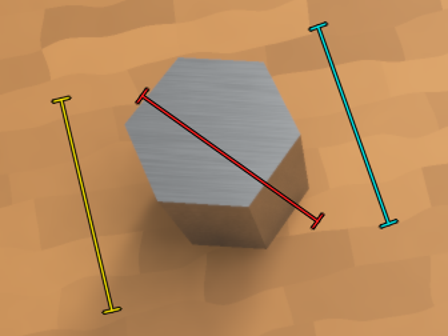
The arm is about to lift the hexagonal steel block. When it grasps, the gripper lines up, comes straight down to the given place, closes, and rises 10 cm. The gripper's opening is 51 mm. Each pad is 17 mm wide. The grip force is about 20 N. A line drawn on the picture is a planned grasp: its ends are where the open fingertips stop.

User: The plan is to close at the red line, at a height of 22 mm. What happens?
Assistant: It's held firmly, and lifts cleanly.
